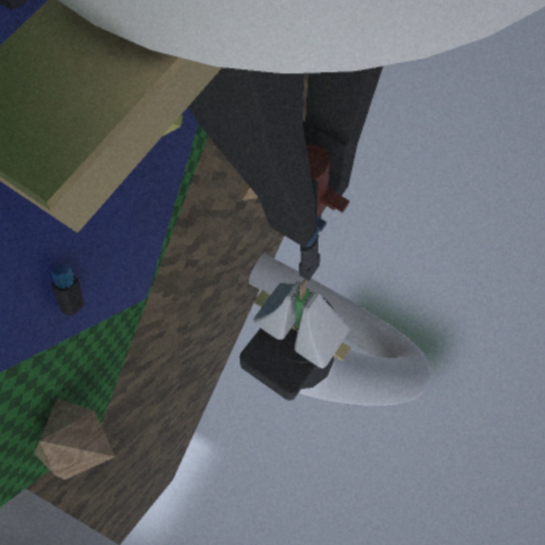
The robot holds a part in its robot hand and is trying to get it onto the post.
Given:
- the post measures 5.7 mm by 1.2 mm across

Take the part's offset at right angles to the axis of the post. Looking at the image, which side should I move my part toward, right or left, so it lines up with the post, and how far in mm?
Left, 3.0 mm
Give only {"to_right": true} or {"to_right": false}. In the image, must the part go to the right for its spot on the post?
{"to_right": false}
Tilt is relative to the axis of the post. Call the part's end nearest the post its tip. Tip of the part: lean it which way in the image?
Left
